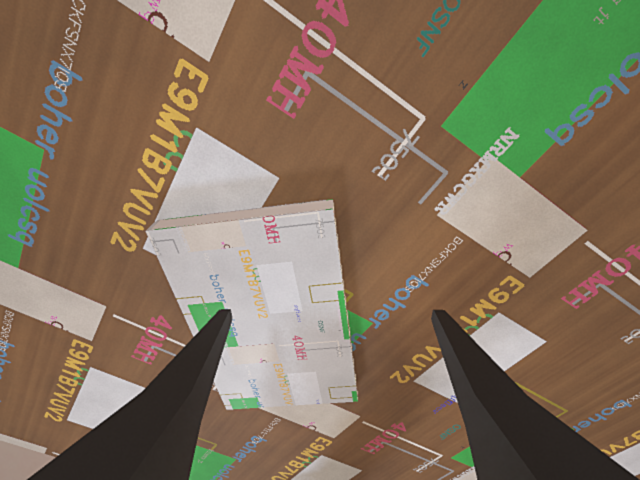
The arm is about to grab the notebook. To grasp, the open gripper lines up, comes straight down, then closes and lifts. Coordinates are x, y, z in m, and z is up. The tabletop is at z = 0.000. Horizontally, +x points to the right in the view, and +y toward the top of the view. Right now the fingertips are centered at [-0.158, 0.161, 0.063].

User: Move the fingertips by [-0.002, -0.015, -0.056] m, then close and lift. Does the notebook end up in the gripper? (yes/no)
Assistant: no

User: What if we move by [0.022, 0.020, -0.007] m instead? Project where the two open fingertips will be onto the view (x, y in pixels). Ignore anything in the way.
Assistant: [302, 247] and [512, 246]

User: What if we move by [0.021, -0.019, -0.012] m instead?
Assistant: [302, 330] and [471, 330]
